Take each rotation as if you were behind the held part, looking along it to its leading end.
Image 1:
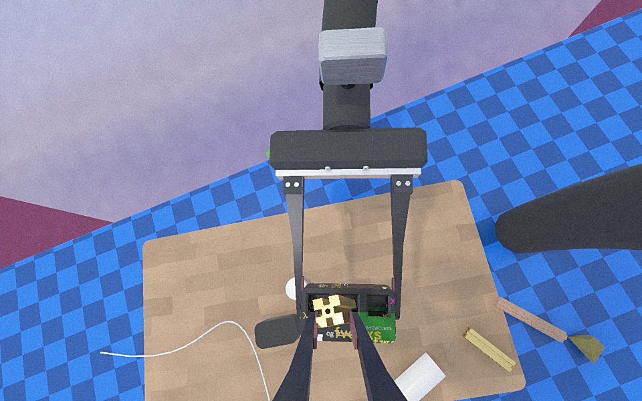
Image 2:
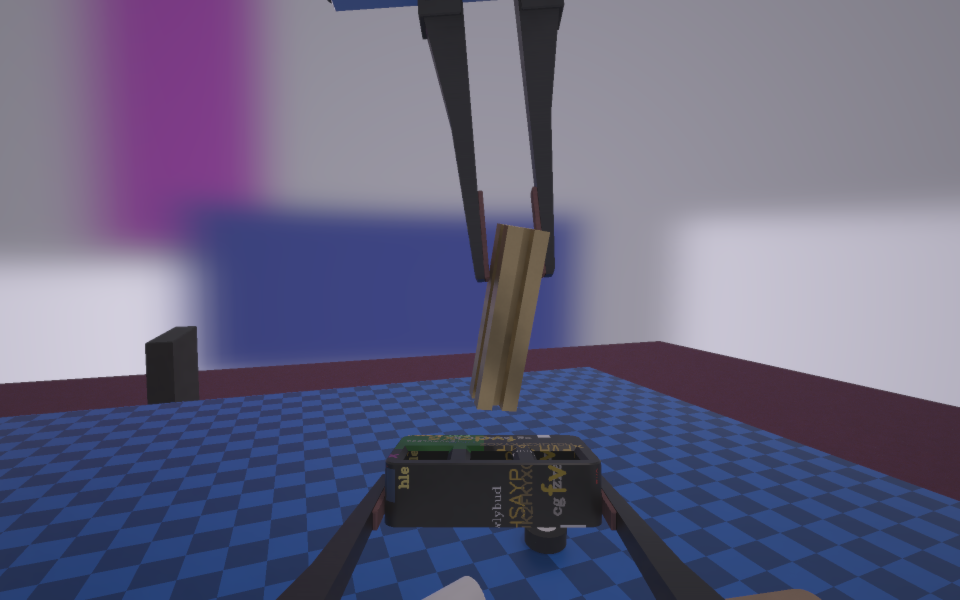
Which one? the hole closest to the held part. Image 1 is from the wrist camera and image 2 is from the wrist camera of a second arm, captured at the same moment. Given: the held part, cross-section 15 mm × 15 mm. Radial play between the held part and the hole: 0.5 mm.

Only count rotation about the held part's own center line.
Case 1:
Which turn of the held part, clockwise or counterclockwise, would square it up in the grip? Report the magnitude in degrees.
clockwise, 11.1°
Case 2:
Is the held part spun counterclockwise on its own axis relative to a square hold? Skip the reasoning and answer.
yes
